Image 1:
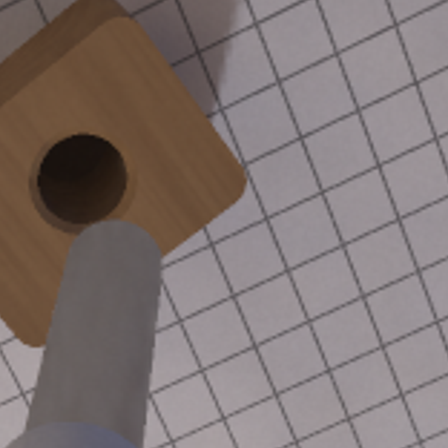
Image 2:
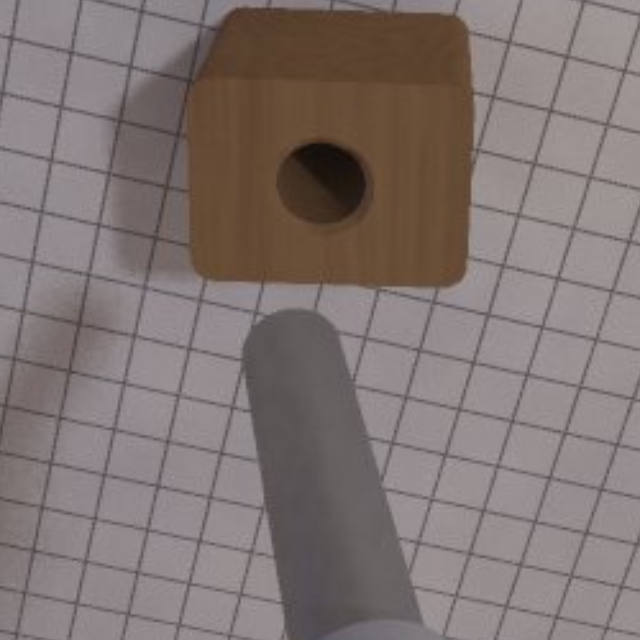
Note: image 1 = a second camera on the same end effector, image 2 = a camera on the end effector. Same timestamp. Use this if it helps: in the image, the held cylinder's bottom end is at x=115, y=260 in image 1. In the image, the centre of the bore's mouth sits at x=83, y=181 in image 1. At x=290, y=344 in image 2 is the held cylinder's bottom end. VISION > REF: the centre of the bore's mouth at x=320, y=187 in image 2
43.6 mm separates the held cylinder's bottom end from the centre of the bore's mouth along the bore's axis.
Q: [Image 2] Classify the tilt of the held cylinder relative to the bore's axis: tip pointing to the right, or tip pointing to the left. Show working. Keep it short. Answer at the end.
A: Tip at x=290, y=344
30 mm back along its center line: x=327, y=507
If it were straight, that would be at x=258, y=510
The difference has a component of 67.3 px to the right
At about 10.61 px/mm, that's 67.3 / 10.61 = 6.3 mm
Its back end leans asin(6.3 / 30) = 12° that way, so its tip points to the left
=> Left

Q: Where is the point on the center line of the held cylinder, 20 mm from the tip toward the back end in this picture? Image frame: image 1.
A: x=102, y=332

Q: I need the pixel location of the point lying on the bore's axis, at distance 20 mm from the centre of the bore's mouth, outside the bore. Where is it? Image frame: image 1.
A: x=96, y=214

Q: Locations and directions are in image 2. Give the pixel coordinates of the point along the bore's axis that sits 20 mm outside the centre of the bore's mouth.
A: x=308, y=250

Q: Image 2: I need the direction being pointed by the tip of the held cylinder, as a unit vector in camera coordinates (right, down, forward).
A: [-0.21, -0.32, 0.92]

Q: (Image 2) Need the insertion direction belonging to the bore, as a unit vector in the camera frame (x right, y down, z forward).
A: [0.00, -0.32, 0.95]

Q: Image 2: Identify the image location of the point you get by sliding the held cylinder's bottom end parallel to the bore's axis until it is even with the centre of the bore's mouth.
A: x=319, y=188

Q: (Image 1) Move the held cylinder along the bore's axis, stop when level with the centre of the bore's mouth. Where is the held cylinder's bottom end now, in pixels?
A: x=83, y=180

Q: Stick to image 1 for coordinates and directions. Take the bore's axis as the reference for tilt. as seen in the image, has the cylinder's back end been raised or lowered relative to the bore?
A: it's been lowered.

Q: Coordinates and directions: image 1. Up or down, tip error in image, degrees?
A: Up 8°
